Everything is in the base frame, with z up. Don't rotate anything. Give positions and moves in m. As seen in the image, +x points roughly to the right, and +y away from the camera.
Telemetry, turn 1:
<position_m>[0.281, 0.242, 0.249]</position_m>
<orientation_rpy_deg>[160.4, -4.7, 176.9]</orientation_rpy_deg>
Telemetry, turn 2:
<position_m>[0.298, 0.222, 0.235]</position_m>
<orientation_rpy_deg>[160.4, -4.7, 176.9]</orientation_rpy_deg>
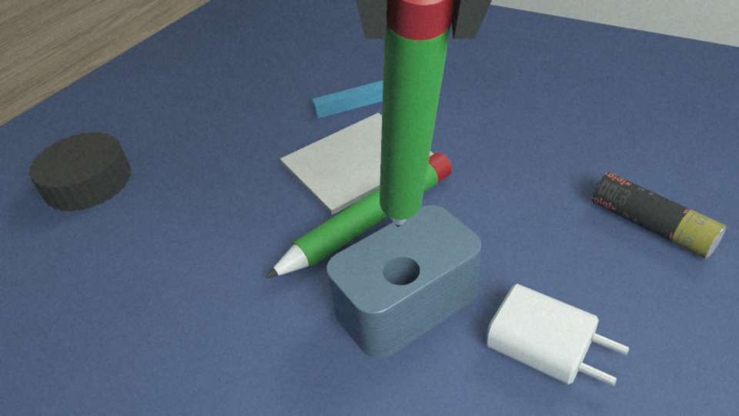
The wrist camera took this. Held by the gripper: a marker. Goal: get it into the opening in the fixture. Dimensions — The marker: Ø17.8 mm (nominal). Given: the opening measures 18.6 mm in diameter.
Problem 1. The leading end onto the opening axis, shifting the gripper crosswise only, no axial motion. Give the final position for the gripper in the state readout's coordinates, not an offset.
[0.298, 0.223, 0.235]

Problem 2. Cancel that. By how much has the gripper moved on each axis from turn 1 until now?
[0.017, -0.020, -0.014]
